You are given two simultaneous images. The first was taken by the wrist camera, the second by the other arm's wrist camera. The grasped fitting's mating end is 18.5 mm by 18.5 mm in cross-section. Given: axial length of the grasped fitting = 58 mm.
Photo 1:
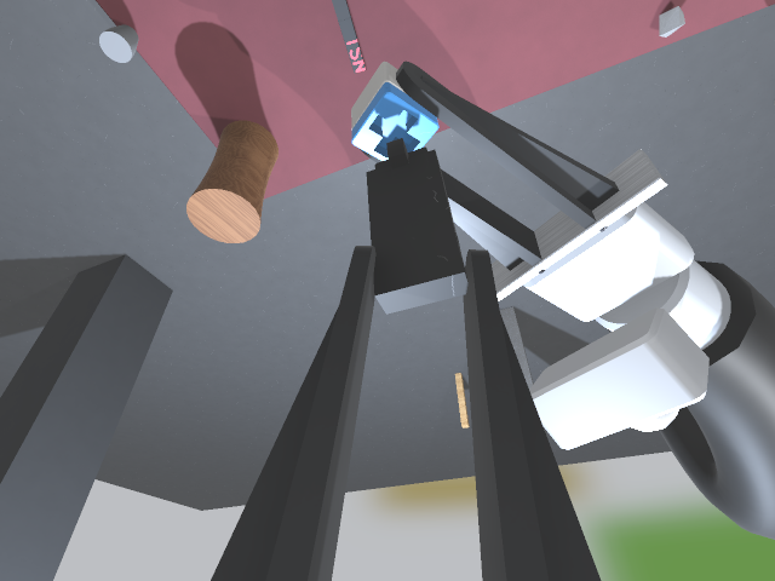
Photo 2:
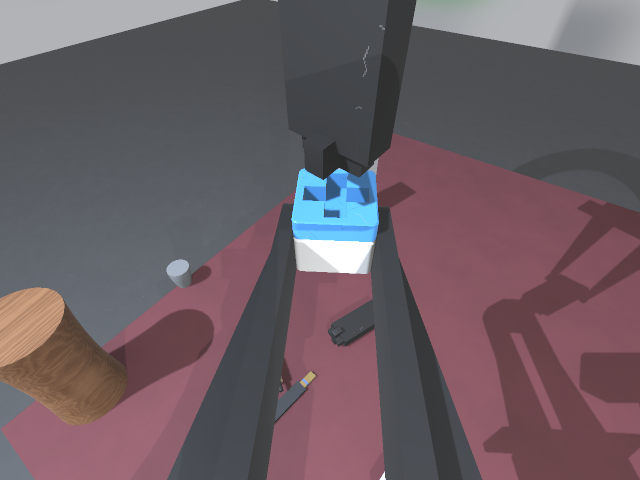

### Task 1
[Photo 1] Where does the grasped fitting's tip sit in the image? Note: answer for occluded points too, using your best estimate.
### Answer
[402, 161]

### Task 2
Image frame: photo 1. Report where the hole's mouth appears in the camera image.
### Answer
[394, 135]

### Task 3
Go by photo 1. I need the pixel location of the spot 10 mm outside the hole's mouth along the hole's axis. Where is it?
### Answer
[396, 151]

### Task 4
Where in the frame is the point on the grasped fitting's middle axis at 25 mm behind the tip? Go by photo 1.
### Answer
[410, 210]

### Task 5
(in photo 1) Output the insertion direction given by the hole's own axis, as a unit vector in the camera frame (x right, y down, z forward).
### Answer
[-0.06, -0.79, 0.61]

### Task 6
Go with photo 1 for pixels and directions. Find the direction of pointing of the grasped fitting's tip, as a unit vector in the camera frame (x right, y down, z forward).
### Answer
[-0.07, -0.79, 0.60]

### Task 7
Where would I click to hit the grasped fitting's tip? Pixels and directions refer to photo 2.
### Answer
[337, 158]

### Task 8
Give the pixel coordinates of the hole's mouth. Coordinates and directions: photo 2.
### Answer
[336, 194]

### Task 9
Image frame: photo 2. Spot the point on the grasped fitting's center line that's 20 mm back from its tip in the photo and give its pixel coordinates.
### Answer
[340, 81]

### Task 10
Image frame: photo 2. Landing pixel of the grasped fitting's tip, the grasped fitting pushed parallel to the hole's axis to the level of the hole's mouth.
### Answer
[335, 199]

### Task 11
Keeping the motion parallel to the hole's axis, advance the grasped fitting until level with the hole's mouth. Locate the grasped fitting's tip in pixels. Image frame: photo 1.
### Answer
[399, 138]

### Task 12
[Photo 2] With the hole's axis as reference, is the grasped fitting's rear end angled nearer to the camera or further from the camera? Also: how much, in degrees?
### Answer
1 deg nearer

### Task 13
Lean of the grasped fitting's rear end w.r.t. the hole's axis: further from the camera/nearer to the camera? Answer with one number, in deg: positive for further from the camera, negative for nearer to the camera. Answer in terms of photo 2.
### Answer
-1

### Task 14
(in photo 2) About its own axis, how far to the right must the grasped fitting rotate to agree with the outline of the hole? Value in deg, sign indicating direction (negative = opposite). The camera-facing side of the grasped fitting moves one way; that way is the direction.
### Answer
36

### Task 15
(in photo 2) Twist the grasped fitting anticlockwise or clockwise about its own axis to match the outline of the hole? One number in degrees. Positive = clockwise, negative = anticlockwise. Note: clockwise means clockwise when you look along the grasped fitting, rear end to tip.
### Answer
-36

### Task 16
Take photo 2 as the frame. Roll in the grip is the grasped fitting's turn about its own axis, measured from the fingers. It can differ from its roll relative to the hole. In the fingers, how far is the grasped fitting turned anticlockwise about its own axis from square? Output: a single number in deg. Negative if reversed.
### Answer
17

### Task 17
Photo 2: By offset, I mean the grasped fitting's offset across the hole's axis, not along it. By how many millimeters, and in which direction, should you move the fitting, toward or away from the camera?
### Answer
2.1 mm away from the camera

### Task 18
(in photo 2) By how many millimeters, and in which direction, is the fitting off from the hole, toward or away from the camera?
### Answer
2.1 mm toward the camera
